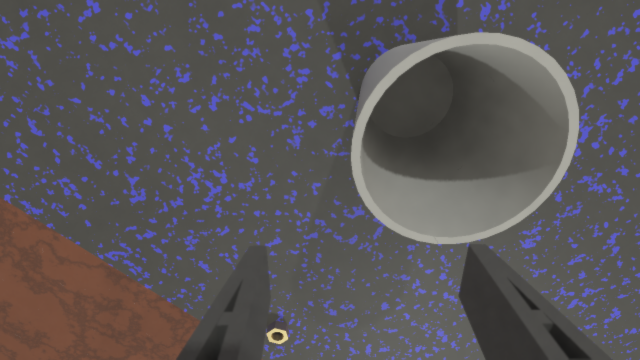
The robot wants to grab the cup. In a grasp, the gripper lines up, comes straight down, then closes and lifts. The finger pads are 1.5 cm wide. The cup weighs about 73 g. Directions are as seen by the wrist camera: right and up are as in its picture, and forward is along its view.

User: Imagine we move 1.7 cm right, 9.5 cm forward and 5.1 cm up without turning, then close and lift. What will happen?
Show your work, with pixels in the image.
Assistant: Open fingertips: (330, 120) and (422, 119)
Their height above the table: 4.9 cm
Way in: clear.
The fingers overlap it by 4.6 cm from their tips.
Width at the pads: 0.7 cm
Once gripped, the pads press on it head-on.
Weight: about 73 g
Center of mass: (427, 115), 3.6 cm horizontally from the middle of where it's gripped
The pads can hold that.
Answer: It's held firmly, and lifts cleanly.

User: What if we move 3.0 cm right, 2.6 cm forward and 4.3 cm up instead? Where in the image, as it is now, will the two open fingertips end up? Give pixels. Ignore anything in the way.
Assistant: (378, 107) and (528, 106)

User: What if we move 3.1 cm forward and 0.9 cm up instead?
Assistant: (282, 220) and (425, 219)
